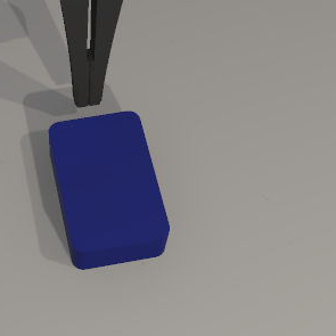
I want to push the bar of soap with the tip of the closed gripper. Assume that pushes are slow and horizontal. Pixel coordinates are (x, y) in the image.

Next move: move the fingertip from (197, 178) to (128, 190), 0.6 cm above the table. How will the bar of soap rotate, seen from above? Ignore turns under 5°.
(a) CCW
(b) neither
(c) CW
b
